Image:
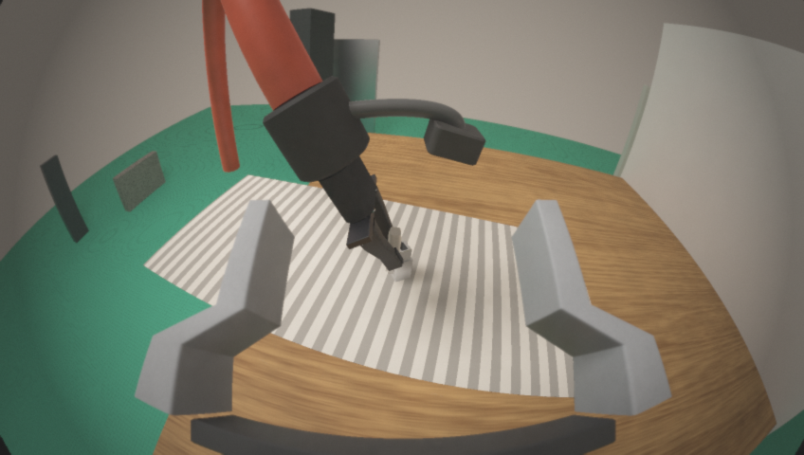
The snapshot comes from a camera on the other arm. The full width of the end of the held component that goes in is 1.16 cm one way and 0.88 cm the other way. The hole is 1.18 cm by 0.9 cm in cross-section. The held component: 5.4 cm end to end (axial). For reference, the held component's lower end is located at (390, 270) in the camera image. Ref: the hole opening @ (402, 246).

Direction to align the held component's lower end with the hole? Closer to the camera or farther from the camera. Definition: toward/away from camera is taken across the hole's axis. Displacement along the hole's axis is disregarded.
farther
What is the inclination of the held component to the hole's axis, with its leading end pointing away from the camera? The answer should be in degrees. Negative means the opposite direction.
1
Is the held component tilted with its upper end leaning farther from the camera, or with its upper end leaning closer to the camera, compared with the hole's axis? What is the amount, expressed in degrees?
1° closer
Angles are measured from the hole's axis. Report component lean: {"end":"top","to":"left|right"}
{"end":"top","to":"right"}
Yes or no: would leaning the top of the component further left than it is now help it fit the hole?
yes
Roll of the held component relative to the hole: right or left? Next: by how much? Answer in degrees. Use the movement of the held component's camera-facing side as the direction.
Unclear from this view: somewhere between 45° left and 9° left. A closer look or another angle would help.
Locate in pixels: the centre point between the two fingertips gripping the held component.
(395, 256)
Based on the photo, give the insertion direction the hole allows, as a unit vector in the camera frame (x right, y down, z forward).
[-0.08, 0.81, 0.58]
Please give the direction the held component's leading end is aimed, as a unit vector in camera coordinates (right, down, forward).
[-0.12, 0.80, 0.59]
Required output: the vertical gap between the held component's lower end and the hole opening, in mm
2
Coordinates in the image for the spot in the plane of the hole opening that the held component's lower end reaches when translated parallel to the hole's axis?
(390, 271)
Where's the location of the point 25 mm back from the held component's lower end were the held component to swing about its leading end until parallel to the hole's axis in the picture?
(391, 253)
